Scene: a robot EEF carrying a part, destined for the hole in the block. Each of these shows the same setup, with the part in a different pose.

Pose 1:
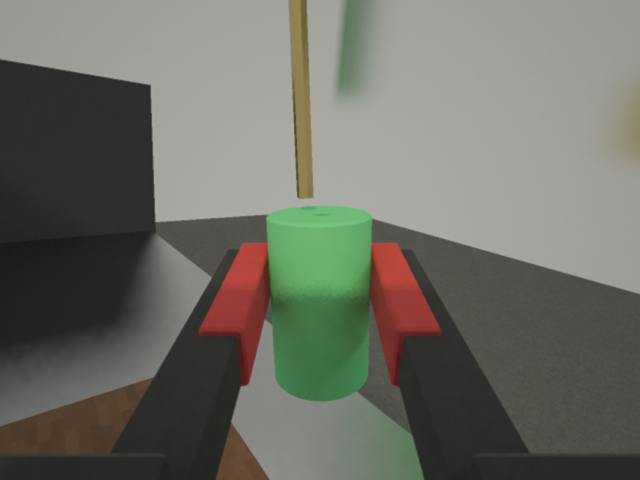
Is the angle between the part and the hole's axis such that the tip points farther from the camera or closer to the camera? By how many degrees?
Closer, 3°
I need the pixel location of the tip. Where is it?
[305, 198]
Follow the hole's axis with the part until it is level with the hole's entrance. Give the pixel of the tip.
[305, 213]

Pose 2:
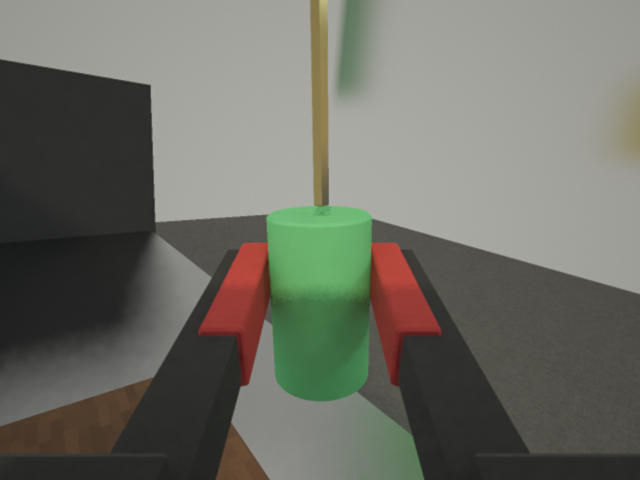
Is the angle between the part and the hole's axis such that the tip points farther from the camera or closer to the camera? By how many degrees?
0°
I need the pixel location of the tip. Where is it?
[321, 205]
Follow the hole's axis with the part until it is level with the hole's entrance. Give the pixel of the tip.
[321, 214]

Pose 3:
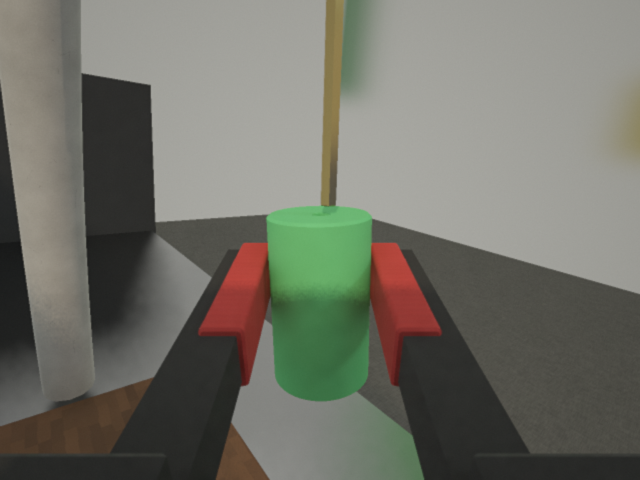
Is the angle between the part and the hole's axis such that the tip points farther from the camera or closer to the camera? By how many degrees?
Farther, 1°
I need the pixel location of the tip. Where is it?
[328, 205]
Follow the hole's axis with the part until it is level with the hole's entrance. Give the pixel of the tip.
[328, 214]
